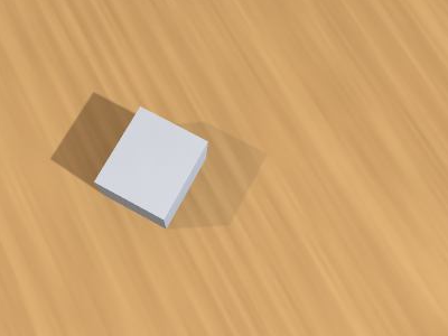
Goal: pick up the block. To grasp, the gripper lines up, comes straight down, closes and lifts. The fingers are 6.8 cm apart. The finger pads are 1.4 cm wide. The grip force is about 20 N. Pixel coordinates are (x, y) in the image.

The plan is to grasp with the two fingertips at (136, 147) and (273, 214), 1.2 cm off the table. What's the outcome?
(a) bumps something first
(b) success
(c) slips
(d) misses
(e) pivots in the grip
a
